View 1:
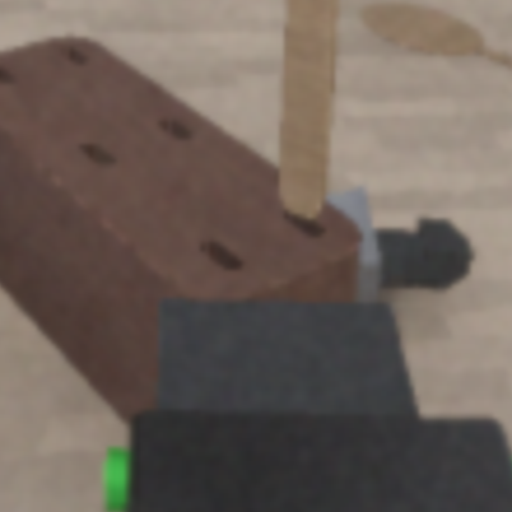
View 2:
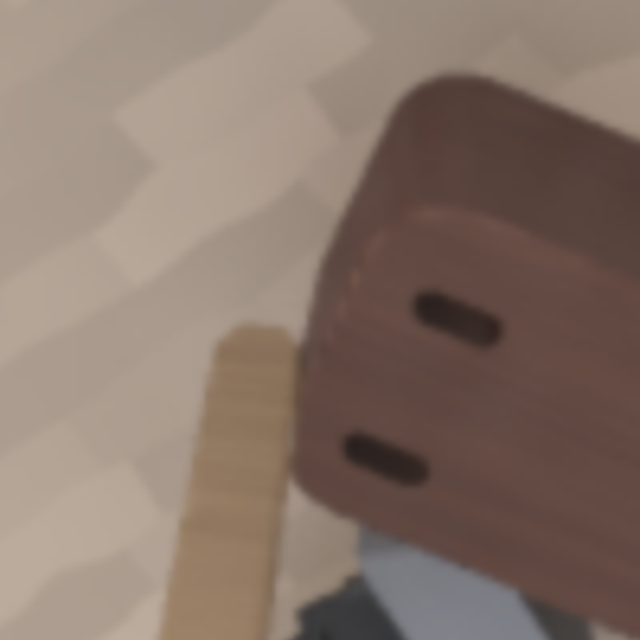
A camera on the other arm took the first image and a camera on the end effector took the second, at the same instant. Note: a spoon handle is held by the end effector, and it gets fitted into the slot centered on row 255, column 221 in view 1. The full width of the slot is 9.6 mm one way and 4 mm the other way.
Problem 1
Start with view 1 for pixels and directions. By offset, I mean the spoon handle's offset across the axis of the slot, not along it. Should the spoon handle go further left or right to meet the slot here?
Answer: left
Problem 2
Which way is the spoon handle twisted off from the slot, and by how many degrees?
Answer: Counterclockwise, 18°
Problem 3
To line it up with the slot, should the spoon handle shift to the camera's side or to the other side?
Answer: the other side
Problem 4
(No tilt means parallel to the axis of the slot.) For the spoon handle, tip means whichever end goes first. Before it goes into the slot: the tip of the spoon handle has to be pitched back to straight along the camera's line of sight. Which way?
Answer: Away from the lens
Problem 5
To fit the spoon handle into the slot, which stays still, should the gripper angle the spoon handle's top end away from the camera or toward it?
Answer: Angle the top end 4 degrees toward the camera.
